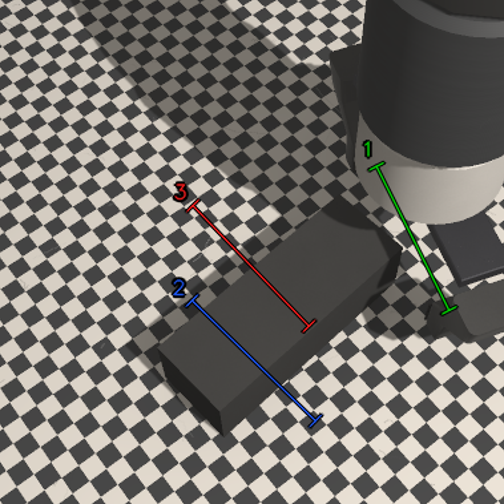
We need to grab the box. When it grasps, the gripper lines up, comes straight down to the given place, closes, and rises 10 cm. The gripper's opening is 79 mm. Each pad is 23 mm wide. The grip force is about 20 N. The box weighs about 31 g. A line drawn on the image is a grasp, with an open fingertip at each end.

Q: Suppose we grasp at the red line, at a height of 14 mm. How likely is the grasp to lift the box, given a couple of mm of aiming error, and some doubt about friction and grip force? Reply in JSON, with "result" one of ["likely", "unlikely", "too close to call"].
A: {"result": "unlikely"}
